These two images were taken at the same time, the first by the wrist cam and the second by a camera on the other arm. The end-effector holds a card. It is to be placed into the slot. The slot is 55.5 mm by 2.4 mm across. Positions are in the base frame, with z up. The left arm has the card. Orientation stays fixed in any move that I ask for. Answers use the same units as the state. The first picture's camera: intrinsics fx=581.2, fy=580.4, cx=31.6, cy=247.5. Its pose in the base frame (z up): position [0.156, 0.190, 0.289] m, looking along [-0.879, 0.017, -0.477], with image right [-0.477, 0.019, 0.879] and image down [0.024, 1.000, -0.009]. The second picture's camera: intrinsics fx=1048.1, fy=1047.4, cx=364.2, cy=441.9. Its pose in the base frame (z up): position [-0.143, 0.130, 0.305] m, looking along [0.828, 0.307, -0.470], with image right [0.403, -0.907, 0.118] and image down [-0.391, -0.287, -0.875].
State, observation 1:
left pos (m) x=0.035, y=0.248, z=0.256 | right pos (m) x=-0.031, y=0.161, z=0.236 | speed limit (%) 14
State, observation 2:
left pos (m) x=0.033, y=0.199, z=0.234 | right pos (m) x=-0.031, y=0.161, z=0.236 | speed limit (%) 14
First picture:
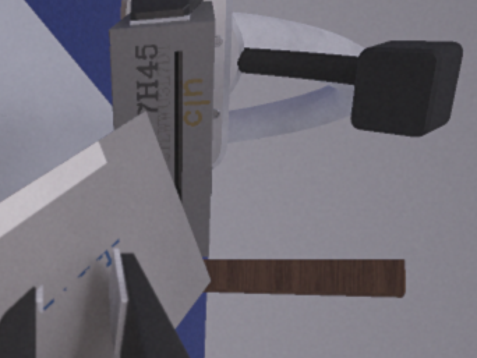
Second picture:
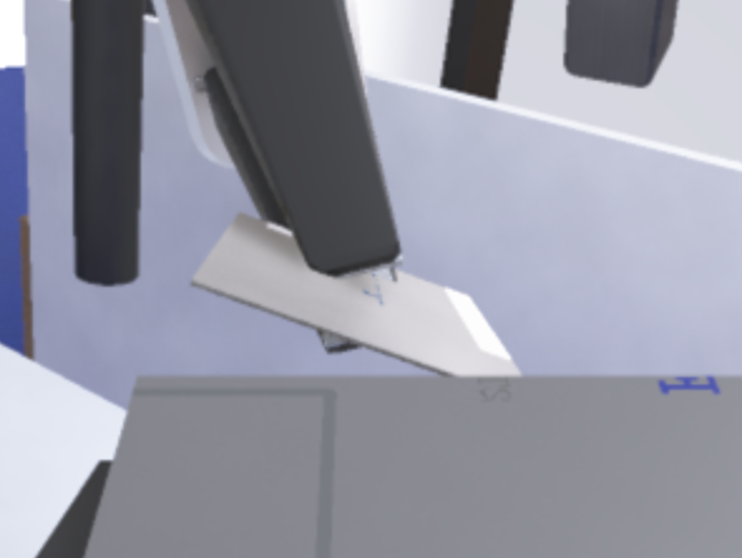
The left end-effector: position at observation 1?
x=0.035, y=0.248, z=0.256
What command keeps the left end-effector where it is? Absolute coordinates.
x=0.033, y=0.199, z=0.234
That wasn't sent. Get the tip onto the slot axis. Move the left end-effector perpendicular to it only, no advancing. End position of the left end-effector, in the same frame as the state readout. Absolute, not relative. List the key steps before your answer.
Now at x=0.033, y=0.199, z=0.234
Move by x=0.004, y=-0.010, z=0.000
x: 0.033 + 0.004 = 0.037
y: 0.199 - 0.010 = 0.189
z: 0.234 + 0.000 = 0.234
So: x=0.037, y=0.189, z=0.234
